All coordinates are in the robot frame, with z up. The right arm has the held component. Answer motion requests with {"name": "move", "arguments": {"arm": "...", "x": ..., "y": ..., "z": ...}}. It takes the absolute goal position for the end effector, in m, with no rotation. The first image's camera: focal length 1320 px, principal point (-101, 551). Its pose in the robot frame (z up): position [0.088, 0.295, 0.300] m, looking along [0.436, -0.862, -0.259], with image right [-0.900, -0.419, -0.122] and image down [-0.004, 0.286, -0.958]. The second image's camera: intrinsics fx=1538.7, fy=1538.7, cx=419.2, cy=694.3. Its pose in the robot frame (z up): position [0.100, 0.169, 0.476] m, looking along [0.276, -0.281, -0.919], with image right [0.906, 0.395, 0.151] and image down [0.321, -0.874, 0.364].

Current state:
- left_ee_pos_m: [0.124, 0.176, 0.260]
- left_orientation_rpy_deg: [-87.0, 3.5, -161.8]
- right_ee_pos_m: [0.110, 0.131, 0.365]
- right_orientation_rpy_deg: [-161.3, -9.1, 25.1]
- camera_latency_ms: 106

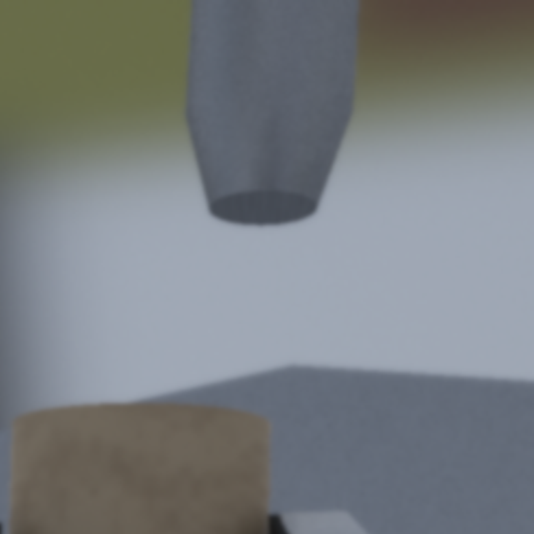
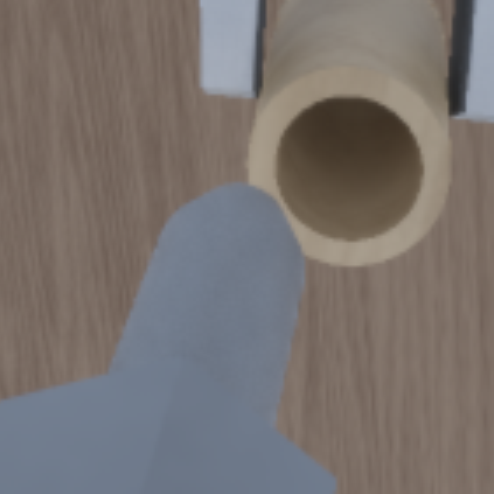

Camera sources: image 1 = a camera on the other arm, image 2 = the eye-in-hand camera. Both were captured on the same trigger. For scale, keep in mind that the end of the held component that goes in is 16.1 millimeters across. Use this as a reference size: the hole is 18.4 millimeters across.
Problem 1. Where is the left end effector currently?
[0.124, 0.176, 0.260]
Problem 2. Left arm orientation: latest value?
[-87.0, 3.5, -161.8]
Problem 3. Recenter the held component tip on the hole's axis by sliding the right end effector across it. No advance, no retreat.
{"name": "move", "arguments": {"arm": "right", "x": 0.121, "y": 0.134, "z": 0.366}}
